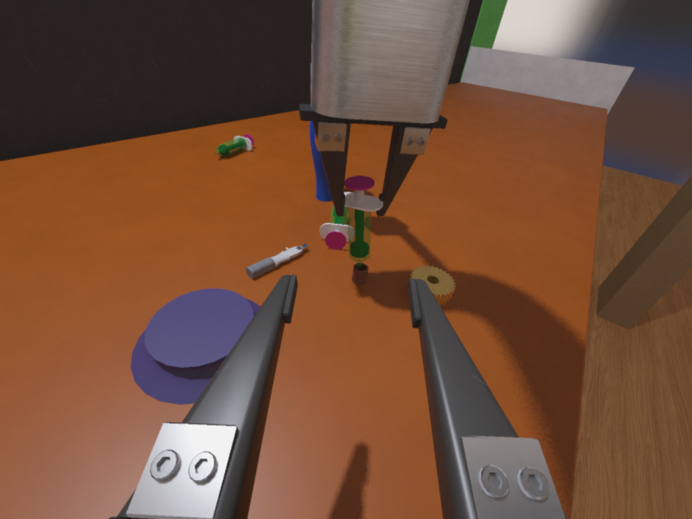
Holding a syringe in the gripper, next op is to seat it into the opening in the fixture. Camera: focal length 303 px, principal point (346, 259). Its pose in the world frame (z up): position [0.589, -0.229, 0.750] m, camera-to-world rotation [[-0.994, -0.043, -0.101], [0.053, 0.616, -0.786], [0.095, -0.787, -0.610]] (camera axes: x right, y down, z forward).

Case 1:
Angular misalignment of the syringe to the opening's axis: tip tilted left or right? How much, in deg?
right, 6.8°
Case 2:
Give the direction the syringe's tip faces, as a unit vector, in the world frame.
[-0.13, -0.02, -0.99]
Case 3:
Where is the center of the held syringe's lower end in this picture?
(359, 264)
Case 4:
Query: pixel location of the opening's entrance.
(361, 267)
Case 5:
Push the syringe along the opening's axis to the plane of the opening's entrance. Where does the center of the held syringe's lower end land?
(359, 266)
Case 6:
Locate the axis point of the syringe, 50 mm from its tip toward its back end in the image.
(359, 216)
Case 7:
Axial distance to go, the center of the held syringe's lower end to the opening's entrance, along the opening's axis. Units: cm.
0.23 cm
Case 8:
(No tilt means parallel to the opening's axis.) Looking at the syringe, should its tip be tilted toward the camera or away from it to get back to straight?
toward
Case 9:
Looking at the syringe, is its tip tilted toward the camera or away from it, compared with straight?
away
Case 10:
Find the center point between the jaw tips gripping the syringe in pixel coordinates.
(360, 214)
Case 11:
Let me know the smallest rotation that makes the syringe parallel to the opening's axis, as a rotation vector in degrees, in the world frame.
[1, -7, 0]
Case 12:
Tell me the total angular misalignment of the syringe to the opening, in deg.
7.3°
